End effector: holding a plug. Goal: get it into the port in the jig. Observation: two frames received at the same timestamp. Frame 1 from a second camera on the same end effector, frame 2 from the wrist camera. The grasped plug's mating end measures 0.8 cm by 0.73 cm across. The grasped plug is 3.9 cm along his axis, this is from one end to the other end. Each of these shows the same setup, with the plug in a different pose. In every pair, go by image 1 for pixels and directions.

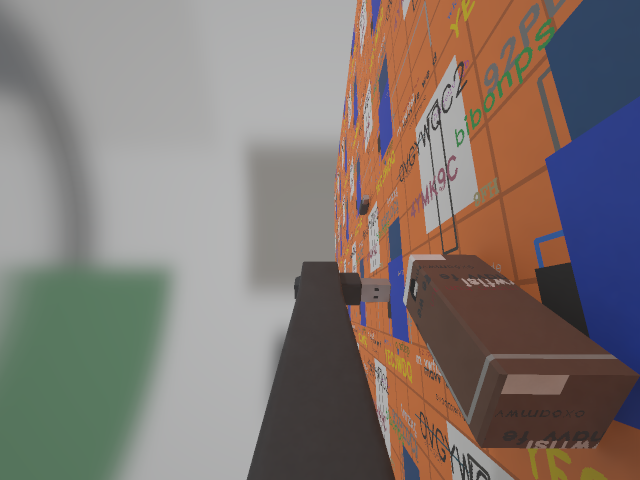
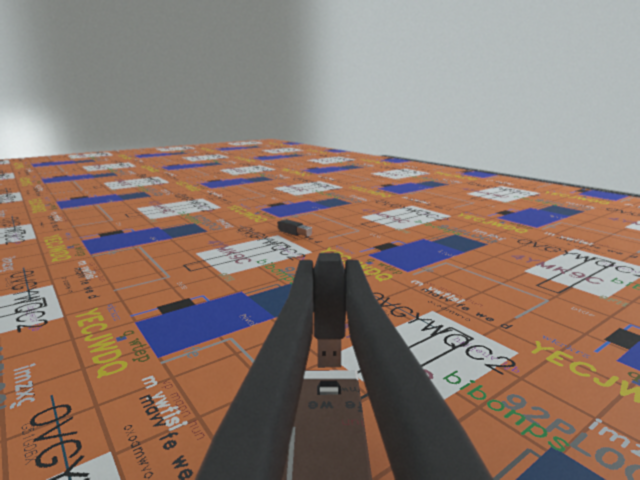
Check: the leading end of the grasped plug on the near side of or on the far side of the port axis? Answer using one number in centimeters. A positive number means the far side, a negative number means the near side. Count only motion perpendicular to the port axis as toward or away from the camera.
0.00
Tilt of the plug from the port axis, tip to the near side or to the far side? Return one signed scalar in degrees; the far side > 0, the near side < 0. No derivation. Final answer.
0.0

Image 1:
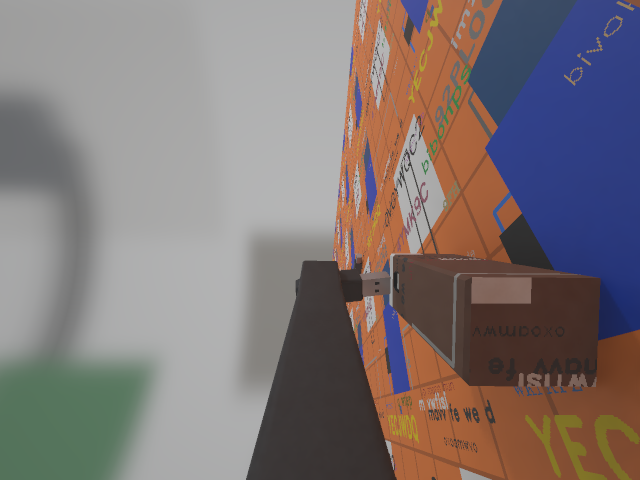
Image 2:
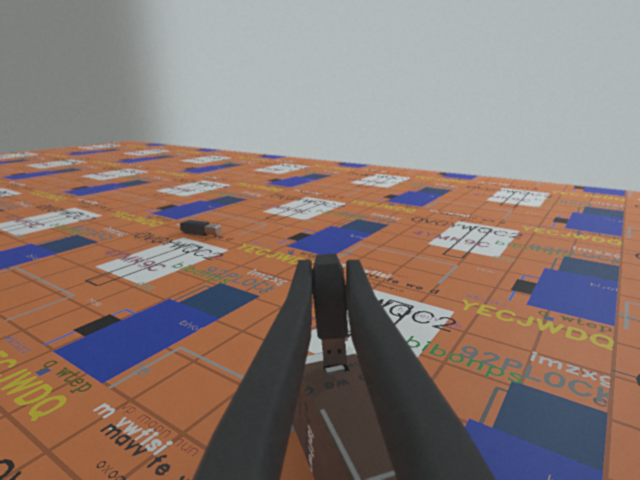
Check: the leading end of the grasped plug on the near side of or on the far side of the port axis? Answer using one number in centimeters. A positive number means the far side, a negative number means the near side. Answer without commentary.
0.00
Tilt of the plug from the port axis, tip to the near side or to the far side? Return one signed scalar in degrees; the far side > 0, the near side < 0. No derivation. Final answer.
1.9

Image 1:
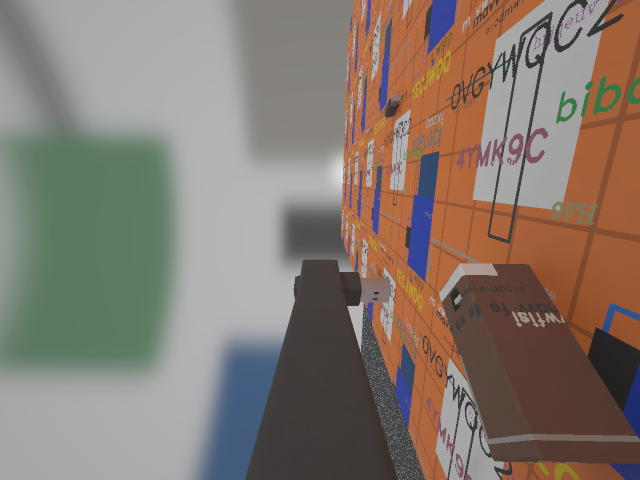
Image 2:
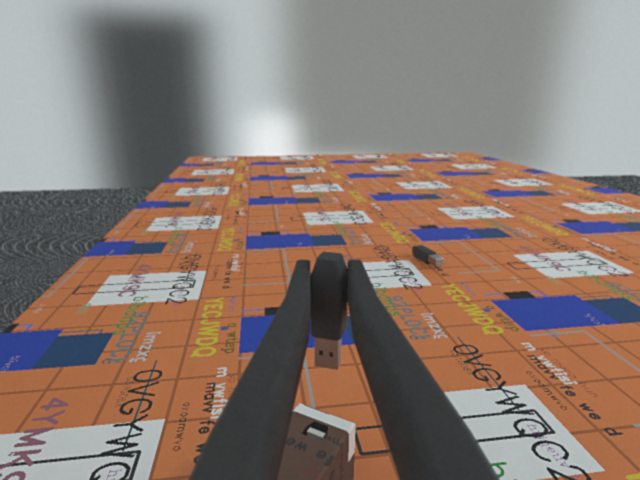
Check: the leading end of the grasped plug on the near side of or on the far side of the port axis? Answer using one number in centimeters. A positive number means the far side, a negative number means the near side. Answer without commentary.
-0.26
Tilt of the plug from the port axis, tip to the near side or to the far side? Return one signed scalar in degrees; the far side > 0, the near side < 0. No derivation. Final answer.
-0.7

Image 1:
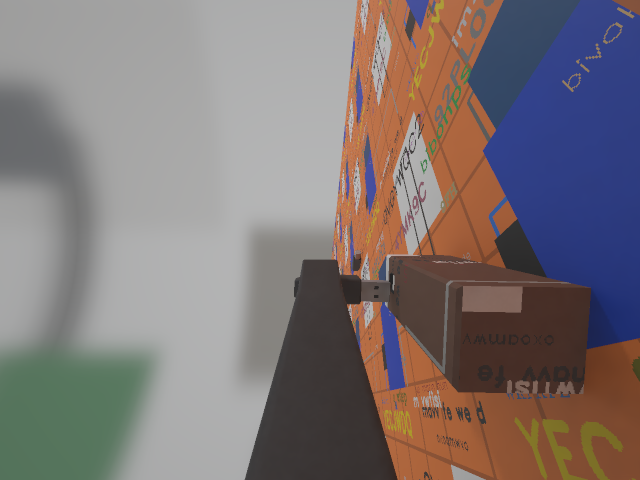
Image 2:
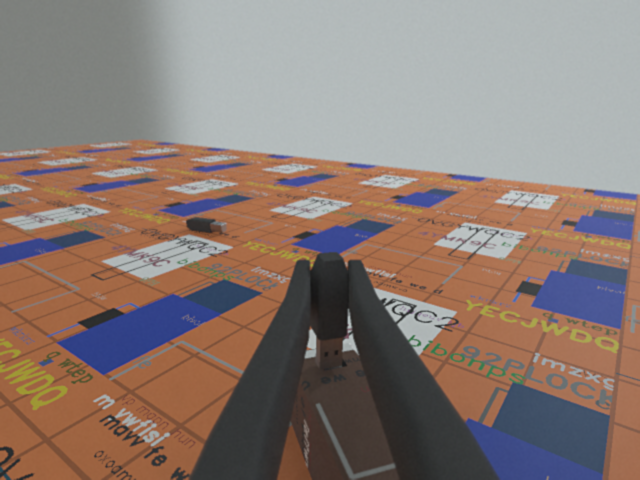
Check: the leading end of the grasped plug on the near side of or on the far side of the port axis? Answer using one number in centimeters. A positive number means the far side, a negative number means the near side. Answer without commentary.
-0.15

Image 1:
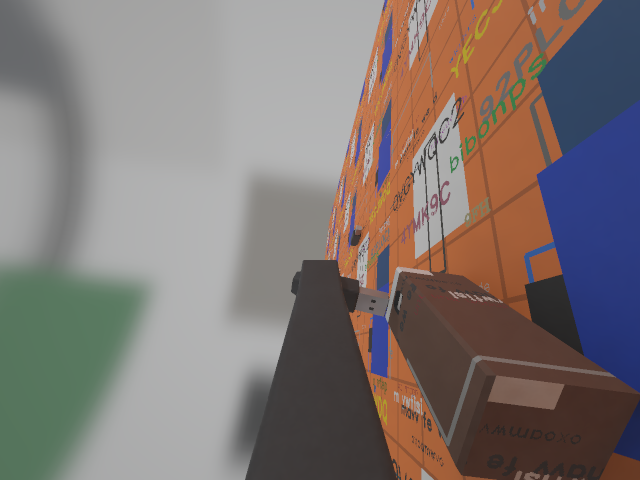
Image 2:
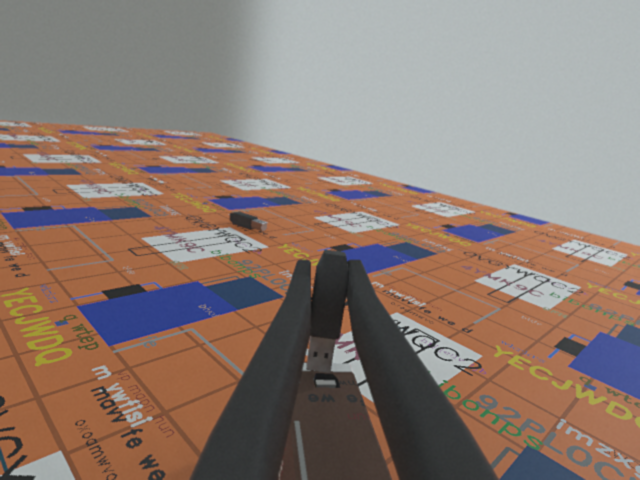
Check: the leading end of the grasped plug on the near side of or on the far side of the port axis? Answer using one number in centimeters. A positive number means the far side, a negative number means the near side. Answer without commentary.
0.36
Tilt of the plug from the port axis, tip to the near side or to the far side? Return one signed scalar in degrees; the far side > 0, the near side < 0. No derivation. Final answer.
-7.1

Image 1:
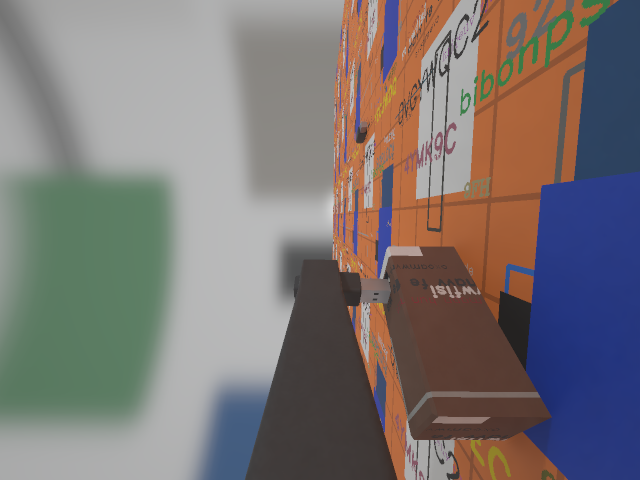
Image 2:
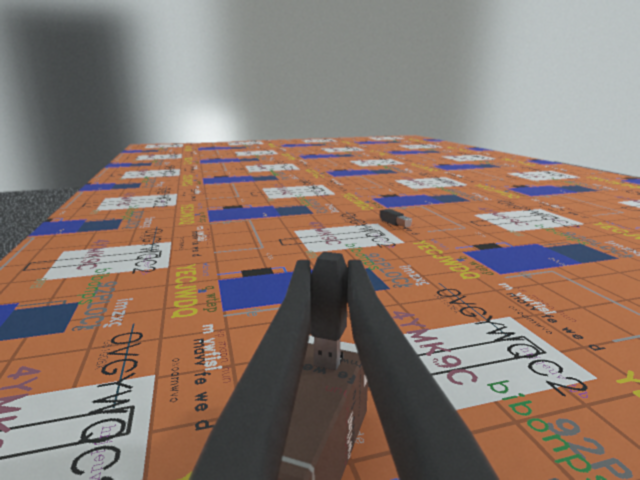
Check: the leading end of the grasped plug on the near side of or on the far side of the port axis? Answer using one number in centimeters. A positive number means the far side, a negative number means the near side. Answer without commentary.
-0.29
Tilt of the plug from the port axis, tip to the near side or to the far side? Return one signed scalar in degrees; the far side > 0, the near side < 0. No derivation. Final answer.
-0.7
